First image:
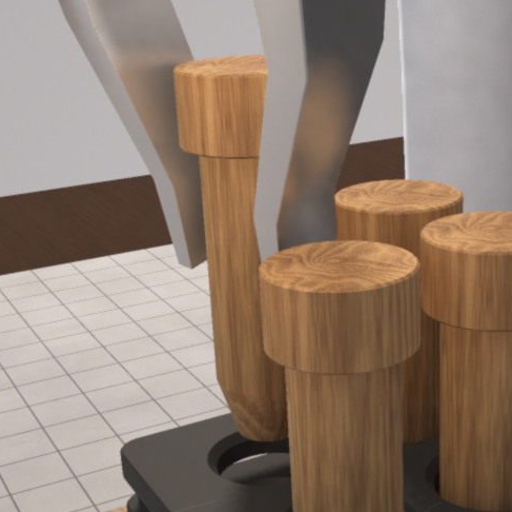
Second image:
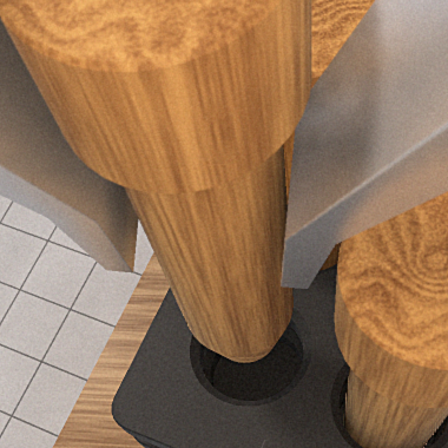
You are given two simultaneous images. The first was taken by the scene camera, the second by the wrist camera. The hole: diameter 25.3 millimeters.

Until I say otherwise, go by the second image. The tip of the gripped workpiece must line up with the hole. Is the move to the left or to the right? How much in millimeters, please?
right, 0.1 mm

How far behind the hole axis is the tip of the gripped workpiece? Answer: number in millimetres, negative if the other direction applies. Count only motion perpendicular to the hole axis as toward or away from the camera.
0.6

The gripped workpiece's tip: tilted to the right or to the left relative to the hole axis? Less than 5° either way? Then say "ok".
ok

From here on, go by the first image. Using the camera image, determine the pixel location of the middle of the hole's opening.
(270, 453)

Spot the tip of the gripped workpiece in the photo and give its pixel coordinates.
(269, 426)

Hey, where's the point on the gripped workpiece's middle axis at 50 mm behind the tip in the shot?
(256, 217)

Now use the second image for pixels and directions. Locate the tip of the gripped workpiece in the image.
(246, 333)

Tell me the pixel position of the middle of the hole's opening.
(250, 347)

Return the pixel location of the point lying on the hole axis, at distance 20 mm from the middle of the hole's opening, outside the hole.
(239, 307)

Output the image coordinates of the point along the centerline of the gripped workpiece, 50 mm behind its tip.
(207, 180)

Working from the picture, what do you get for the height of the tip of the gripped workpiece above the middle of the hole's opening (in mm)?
6.6 mm

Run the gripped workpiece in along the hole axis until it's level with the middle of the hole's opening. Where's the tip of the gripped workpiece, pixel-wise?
(249, 345)

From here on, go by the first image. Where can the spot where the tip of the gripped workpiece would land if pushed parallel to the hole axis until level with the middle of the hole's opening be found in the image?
(271, 452)

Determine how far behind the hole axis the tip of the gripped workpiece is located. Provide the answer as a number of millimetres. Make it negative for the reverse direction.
0.6
